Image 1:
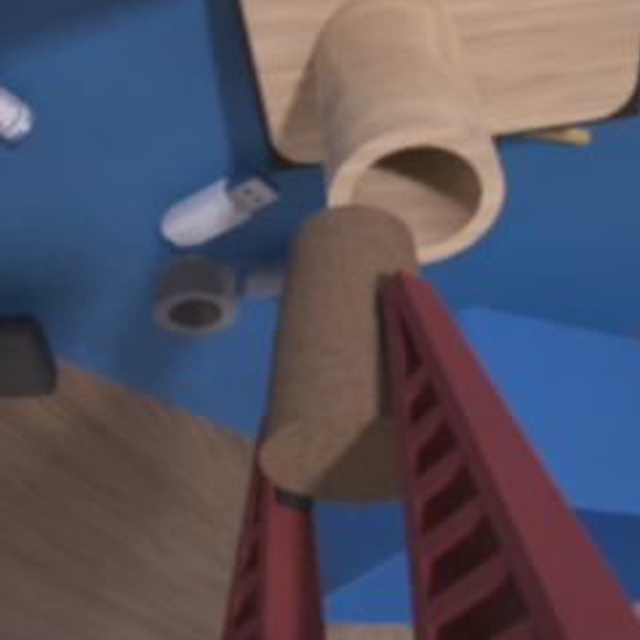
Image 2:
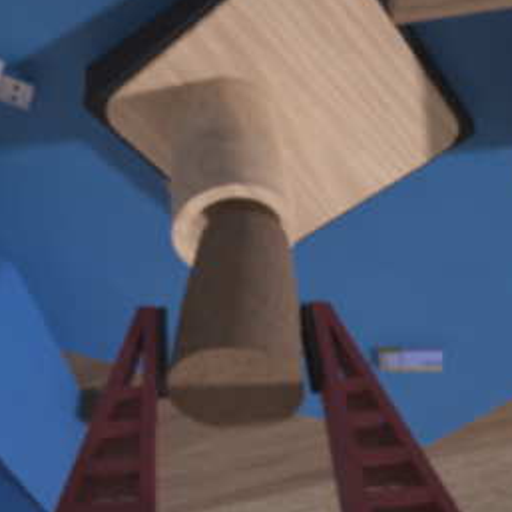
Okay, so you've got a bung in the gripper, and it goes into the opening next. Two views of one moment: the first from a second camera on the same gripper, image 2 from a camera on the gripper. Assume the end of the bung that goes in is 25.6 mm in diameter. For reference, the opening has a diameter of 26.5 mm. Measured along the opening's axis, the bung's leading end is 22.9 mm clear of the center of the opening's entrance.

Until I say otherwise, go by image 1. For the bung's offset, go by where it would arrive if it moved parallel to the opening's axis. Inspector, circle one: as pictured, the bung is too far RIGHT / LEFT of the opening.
Left

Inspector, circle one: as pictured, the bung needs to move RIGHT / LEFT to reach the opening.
Right

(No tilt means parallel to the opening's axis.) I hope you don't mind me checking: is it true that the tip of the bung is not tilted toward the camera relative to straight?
No

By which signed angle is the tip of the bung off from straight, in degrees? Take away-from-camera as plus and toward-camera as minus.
-5°

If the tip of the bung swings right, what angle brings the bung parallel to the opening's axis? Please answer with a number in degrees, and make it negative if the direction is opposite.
-6

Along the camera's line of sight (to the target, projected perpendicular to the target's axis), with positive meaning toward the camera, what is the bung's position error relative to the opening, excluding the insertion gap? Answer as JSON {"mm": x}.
{"mm": 11}
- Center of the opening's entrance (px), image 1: [415, 200]
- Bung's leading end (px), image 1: [352, 247]
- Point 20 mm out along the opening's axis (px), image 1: [429, 270]
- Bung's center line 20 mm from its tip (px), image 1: [352, 341]
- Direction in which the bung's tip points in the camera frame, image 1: [0.02, -0.79, 0.61]
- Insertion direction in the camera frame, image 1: [-0.06, -0.73, 0.68]
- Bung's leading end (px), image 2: [244, 246]
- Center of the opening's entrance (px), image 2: [235, 234]
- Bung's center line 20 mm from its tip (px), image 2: [240, 308]
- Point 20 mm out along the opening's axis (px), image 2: [240, 287]
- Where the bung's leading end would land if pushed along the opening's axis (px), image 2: [237, 184]
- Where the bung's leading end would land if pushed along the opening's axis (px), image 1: [342, 166]
